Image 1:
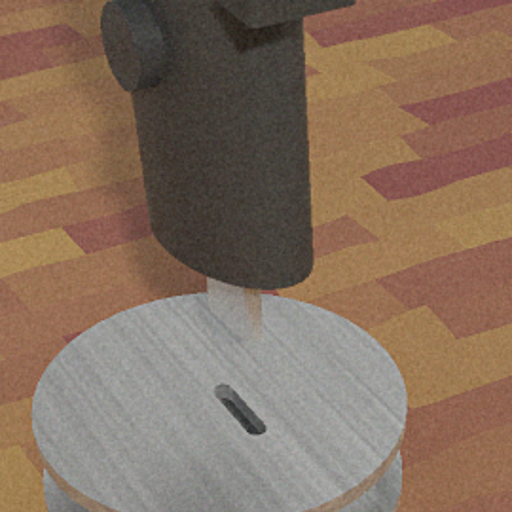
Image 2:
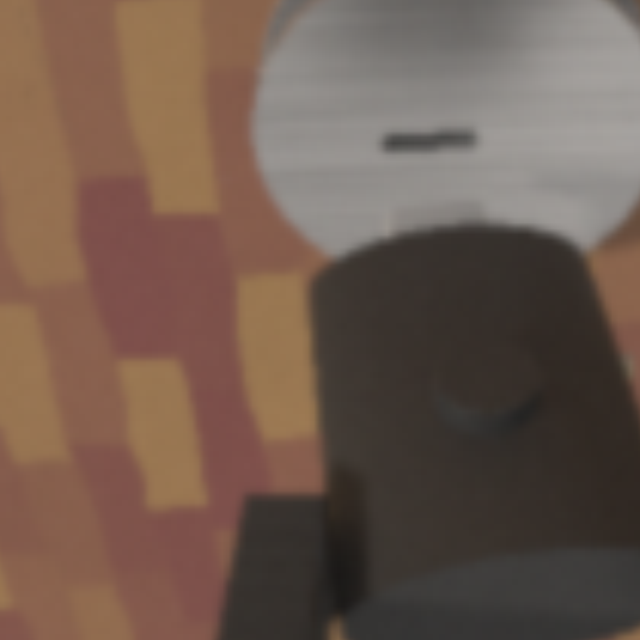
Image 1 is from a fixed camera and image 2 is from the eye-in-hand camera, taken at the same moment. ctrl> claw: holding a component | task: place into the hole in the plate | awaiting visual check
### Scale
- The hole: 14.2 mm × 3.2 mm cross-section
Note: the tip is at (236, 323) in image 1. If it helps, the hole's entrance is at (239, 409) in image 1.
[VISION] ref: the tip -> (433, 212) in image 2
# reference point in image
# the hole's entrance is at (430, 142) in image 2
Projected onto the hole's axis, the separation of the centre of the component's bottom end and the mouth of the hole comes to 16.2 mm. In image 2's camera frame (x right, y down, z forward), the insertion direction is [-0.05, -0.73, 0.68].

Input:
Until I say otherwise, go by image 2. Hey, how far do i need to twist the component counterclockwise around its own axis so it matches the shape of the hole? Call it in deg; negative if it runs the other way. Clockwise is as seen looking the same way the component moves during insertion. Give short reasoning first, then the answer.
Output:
Across its tip, its midline runs from (385, 217) to (481, 207)
Matched to the hole, that would run from (385, 217) to (481, 207)
So it's rolled about 0°
Answer: 0

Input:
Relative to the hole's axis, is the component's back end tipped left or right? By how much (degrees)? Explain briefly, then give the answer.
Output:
Tip at (433, 212)
50 mm back along its center line: (496, 496)
If it were straight, that would be at (447, 501)
The difference has a component of 49.0 px right
At about 9.24 px/mm, that's 49.0 / 9.24 = 5.3 mm
Its back end leans asin(5.3 / 50) = 6° that way, so its tip points left
Answer: Right, 6°

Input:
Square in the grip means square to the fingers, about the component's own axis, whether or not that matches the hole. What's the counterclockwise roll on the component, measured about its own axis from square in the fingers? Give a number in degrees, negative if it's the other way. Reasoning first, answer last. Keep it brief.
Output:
Across its tip, its midline runs from (385, 217) to (481, 207)
Square in the fingers, that would run from (385, 217) to (481, 207)
So it's rolled about 0°
Answer: 0

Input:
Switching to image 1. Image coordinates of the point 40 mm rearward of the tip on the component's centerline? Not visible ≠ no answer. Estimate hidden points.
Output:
(211, 56)

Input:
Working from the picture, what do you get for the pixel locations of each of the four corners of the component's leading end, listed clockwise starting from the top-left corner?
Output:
(208, 308), (224, 303), (266, 339), (249, 344)

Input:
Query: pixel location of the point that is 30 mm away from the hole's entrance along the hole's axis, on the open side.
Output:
(232, 243)

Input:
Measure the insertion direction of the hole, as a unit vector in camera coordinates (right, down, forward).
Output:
[0.00, 0.76, 0.65]

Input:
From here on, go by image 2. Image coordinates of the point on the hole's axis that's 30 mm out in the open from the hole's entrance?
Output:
(437, 279)

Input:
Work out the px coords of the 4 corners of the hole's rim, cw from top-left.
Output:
(380, 135), (479, 130), (479, 149), (382, 153)

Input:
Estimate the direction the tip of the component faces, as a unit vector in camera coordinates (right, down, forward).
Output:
[-0.16, -0.72, 0.67]

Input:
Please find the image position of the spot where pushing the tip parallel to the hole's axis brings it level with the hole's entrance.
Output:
(430, 142)

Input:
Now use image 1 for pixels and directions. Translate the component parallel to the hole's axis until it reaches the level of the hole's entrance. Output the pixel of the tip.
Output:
(239, 408)
